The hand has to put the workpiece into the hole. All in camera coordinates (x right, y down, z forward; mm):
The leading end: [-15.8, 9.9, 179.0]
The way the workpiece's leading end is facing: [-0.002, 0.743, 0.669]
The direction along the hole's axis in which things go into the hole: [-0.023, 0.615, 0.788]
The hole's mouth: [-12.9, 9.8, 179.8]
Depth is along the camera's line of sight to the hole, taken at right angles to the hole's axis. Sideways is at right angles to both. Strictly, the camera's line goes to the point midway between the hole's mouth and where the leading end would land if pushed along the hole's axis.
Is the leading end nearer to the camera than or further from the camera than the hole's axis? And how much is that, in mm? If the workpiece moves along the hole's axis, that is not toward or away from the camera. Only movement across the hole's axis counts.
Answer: 0 mm

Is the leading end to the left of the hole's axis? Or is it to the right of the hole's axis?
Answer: Left

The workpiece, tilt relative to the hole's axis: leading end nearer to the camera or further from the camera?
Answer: Nearer
